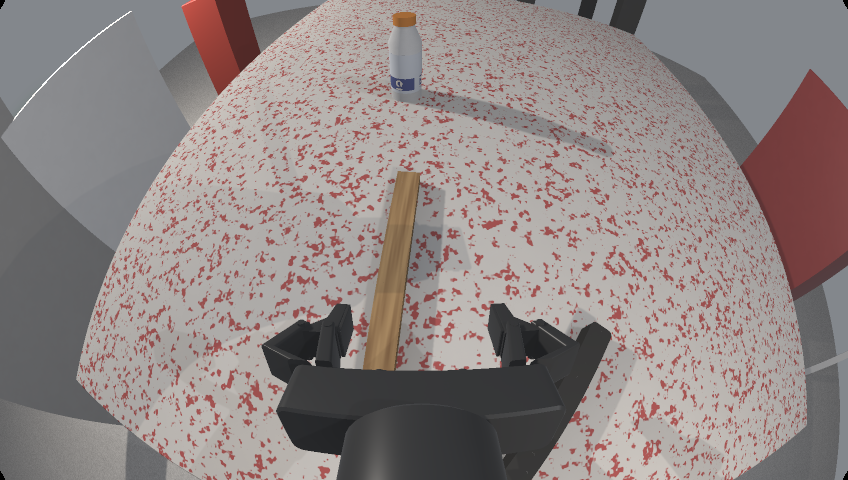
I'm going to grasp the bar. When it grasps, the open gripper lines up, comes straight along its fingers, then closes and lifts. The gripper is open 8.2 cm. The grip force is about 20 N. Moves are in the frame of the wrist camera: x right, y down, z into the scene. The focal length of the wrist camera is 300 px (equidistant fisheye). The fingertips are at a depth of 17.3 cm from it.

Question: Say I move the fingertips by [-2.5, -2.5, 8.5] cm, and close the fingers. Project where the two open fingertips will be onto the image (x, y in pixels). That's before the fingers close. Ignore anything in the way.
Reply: [346, 263] and [439, 264]

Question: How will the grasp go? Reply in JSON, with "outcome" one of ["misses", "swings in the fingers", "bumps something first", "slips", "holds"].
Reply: {"outcome": "holds"}
